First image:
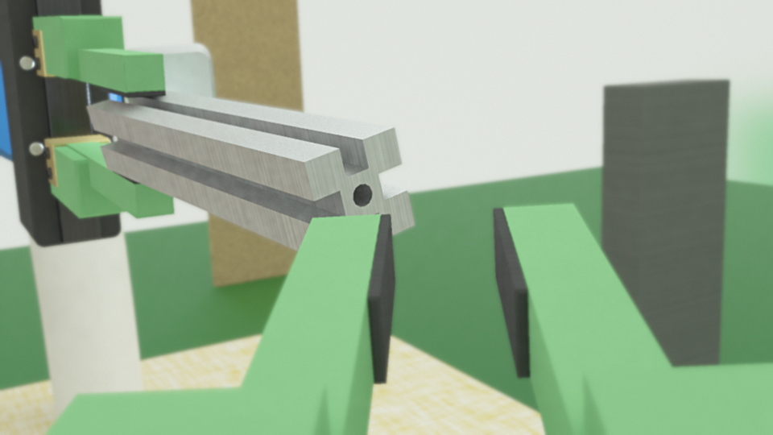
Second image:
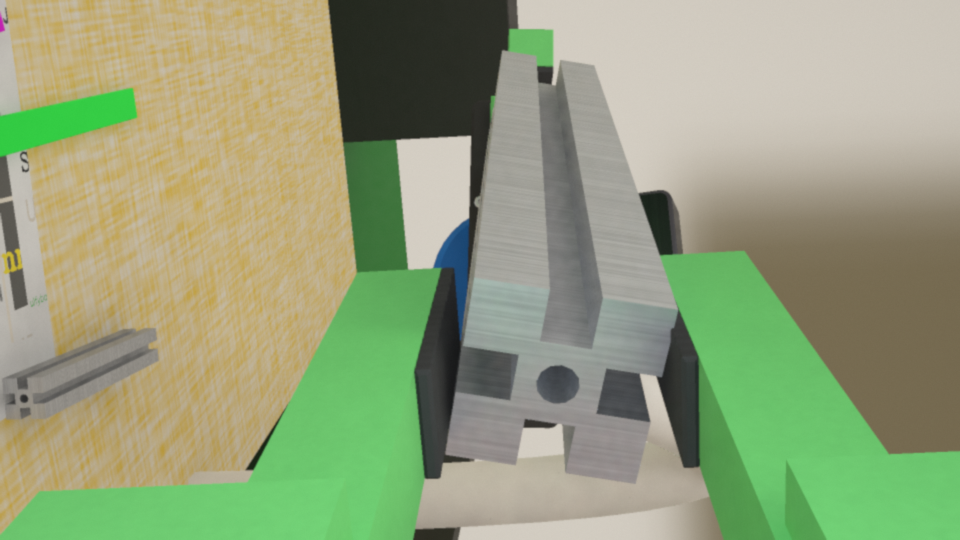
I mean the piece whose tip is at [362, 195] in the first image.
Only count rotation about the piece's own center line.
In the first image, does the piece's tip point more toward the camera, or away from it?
toward
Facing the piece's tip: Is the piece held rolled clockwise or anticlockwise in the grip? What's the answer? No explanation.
anticlockwise
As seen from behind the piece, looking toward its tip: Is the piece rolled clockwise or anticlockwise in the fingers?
clockwise
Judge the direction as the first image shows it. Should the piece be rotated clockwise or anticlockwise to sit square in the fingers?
clockwise
